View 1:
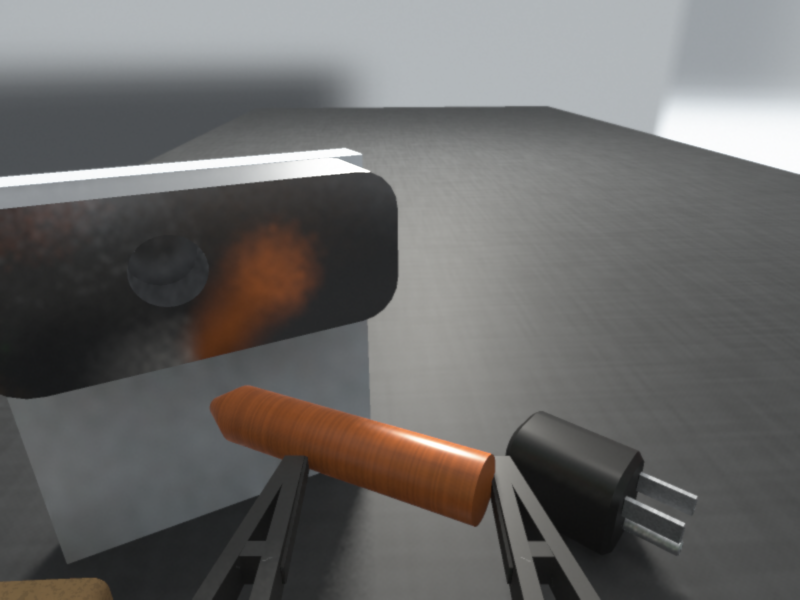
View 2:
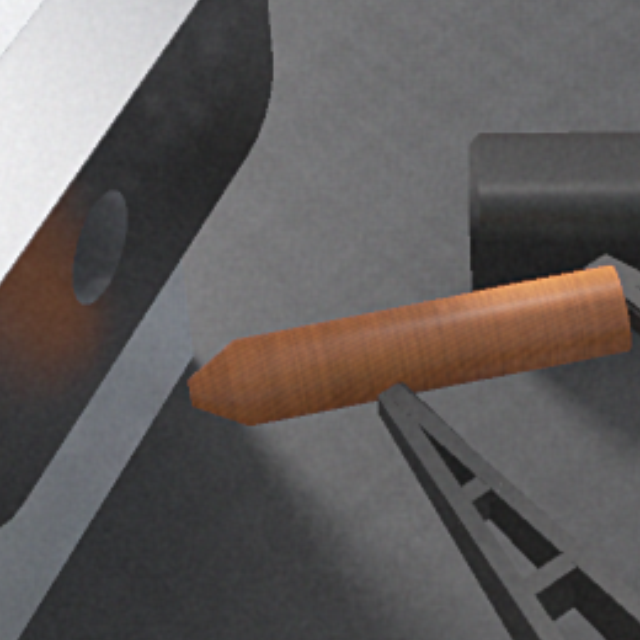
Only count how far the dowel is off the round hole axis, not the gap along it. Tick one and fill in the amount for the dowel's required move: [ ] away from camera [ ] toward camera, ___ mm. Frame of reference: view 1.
Toward camera, 32.0 mm

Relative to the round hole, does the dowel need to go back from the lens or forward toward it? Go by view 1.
Forward toward the lens, 32.0 mm.

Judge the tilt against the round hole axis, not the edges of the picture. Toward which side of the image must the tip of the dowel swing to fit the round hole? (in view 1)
Right

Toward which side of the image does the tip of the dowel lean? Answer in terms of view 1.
Left
